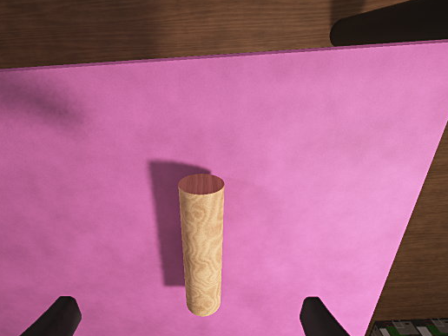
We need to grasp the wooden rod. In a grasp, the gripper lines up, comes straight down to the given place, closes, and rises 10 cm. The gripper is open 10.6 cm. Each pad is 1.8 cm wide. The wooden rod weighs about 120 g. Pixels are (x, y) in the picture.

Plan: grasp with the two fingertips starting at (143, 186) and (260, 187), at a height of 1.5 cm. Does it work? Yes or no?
Yes
